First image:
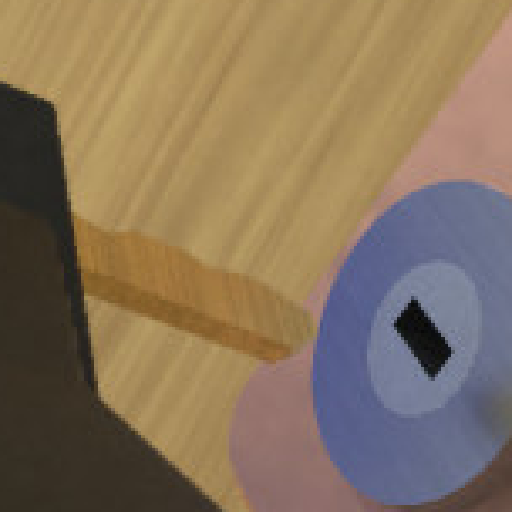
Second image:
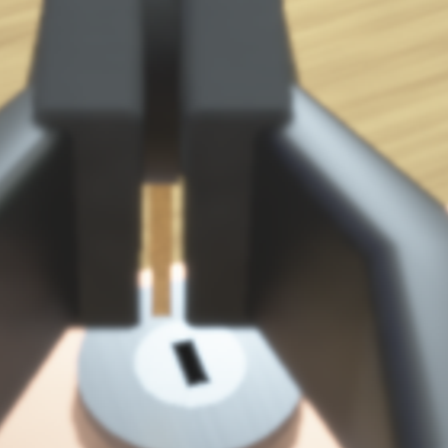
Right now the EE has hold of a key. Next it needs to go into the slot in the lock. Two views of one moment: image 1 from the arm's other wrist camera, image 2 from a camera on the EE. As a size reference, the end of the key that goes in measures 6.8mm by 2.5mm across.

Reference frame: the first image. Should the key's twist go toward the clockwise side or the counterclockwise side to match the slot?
counterclockwise
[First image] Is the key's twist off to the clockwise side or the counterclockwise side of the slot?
clockwise
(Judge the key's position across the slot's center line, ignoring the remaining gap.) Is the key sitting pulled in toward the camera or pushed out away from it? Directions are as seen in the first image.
Pushed out away from the camera, 1.7 mm.
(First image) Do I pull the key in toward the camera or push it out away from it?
Pull it in toward the camera, 1.7 mm.
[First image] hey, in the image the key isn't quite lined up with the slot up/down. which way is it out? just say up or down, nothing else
down
